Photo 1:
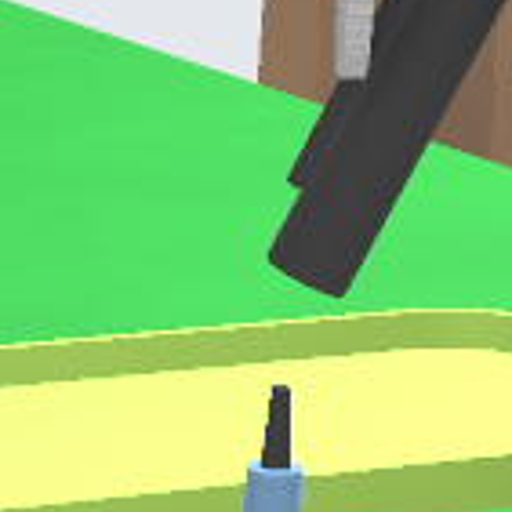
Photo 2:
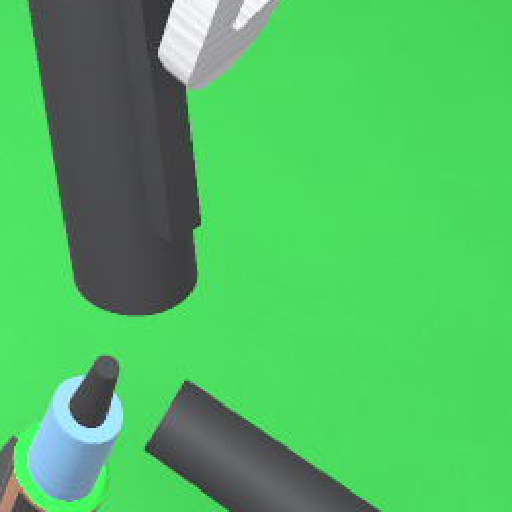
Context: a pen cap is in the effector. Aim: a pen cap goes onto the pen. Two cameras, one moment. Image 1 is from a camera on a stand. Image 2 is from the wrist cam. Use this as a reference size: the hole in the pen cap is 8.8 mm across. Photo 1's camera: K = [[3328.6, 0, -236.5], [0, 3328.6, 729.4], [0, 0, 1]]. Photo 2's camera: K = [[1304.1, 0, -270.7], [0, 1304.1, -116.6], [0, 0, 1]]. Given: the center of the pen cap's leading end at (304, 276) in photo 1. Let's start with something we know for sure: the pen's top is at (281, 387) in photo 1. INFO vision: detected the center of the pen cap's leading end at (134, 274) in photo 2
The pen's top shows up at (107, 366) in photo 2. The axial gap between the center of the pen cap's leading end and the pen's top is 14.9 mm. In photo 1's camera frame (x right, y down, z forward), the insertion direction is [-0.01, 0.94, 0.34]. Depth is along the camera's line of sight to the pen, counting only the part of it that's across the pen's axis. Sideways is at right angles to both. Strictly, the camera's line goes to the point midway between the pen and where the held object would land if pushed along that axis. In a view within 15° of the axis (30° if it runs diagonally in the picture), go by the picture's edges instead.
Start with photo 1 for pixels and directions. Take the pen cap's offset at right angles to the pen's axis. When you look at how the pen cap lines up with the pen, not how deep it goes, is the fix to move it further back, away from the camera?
Yes
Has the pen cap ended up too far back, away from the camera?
No
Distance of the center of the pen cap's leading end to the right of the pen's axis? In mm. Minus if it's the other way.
2
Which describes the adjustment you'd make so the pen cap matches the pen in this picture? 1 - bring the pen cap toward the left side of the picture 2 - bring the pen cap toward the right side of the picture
1
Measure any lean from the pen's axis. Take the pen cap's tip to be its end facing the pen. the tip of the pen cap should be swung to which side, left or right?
right
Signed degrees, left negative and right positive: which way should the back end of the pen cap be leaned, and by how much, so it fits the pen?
-24.2°
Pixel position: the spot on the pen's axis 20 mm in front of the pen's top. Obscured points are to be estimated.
(291, 234)
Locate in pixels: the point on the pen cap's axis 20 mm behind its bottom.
(380, 136)
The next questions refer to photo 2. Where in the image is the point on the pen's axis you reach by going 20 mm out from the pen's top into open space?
(150, 272)
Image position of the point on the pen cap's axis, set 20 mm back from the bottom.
(110, 104)
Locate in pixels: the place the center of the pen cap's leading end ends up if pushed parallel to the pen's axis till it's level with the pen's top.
(104, 343)
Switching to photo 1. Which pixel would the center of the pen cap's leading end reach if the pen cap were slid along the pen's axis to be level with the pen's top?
(296, 390)
